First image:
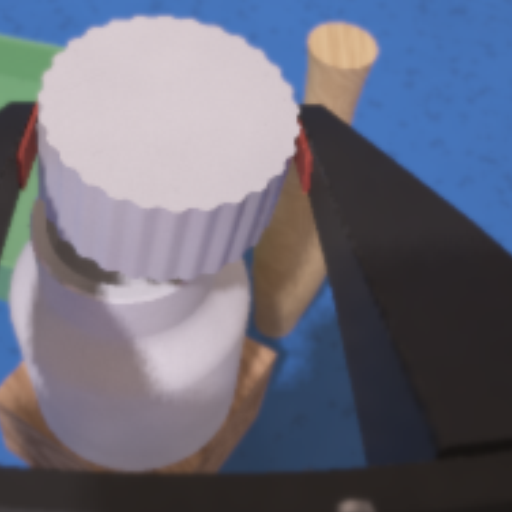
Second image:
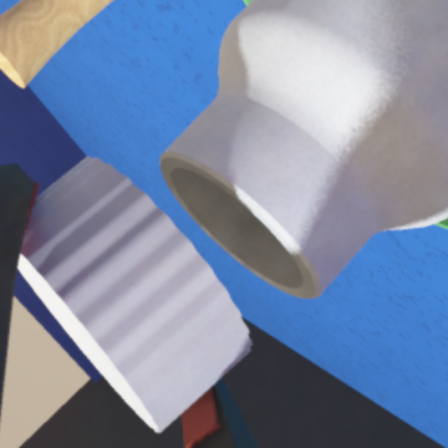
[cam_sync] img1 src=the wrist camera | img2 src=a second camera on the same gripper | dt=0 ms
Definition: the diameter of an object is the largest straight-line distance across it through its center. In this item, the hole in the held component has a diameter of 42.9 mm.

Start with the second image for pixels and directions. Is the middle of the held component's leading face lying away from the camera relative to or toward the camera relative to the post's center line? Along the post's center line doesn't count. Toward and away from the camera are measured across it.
Toward
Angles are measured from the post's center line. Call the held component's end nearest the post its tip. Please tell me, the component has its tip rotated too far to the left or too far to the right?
Too far to the right.
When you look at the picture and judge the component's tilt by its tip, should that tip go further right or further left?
The tip should go further left.
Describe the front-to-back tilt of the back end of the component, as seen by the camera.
Leaning toward the camera
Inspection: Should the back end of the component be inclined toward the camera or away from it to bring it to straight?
The back end should be inclined 2° away from the camera.
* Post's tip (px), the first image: (124, 218)
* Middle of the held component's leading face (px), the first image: (157, 179)
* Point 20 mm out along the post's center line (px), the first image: (120, 159)
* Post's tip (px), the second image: (234, 228)
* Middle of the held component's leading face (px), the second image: (163, 254)
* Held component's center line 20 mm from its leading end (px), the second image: (83, 321)
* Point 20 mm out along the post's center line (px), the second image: (166, 302)
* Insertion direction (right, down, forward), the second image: [0.69, -0.70, 0.19]
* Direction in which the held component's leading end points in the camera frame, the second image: [0.77, -0.61, 0.20]
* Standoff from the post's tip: 14.0 mm
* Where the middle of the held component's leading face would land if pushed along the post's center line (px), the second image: (211, 203)
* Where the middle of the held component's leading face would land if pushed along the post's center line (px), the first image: (157, 218)
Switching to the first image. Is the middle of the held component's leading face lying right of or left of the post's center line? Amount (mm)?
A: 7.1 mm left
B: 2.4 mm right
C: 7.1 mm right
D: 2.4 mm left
C
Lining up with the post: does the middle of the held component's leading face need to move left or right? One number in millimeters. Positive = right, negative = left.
-7.1
